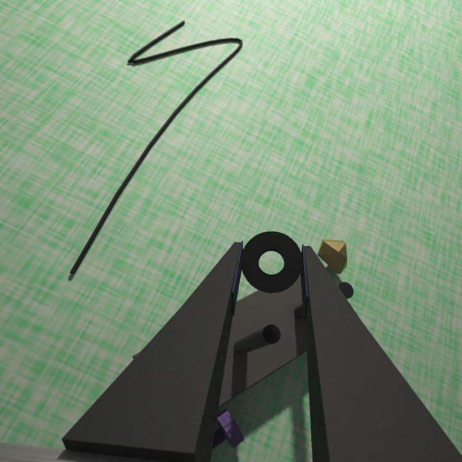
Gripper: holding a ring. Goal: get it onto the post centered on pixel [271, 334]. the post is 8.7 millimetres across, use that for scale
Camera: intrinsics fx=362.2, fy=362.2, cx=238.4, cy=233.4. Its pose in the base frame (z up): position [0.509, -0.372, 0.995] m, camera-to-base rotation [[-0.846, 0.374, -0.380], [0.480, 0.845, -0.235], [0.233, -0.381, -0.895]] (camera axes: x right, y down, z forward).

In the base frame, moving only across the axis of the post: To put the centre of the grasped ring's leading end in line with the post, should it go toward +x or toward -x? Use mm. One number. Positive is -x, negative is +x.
-11.0
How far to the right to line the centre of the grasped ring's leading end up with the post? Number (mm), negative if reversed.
+3.8
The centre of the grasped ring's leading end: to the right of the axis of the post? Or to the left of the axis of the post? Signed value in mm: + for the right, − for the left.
-3.8
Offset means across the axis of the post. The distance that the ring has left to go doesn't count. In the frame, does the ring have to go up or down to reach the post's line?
It has to go down in the frame.
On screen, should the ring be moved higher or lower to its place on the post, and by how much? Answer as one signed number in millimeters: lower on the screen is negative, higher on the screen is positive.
-29.1 mm
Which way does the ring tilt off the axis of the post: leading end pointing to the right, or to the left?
Right
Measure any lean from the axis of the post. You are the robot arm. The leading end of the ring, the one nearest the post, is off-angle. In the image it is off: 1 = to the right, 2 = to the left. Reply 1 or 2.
1
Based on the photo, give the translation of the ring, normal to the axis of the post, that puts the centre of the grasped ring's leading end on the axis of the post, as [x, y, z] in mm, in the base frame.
[11.0, 27.2, 0.0]
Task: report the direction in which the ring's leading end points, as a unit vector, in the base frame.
[-0.36, -0.01, -0.93]
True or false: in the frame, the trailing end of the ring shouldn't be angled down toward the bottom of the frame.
True
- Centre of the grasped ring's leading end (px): (271, 263)
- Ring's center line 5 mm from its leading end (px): (271, 261)
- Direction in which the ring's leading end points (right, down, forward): [0.08, 0.22, 0.97]
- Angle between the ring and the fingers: 43 degrees
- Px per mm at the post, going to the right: 2.1
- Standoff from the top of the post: 14.1 mm
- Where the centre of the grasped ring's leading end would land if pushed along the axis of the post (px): (262, 272)
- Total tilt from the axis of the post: 21 degrees
